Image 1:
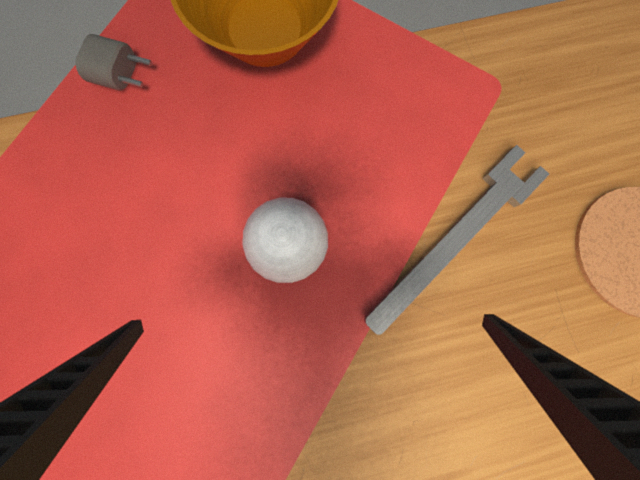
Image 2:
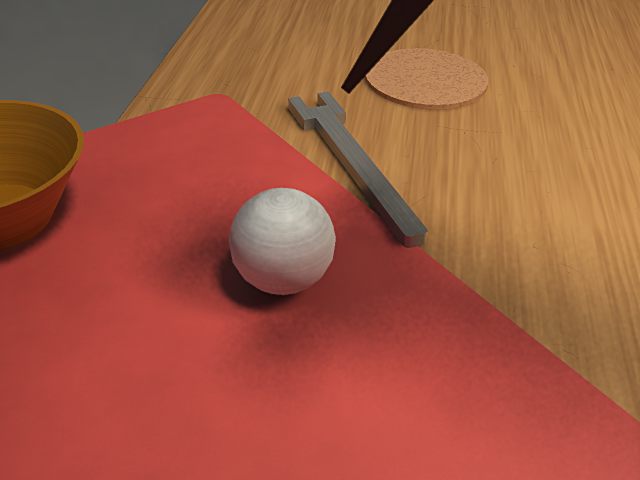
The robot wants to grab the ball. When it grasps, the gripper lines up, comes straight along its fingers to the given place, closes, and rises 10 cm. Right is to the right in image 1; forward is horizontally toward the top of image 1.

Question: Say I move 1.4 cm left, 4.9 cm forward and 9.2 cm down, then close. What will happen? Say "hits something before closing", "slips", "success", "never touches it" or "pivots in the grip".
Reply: slips

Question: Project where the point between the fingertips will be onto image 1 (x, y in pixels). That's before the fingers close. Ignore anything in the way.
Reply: (291, 223)

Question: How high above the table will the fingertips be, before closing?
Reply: 5.0 cm
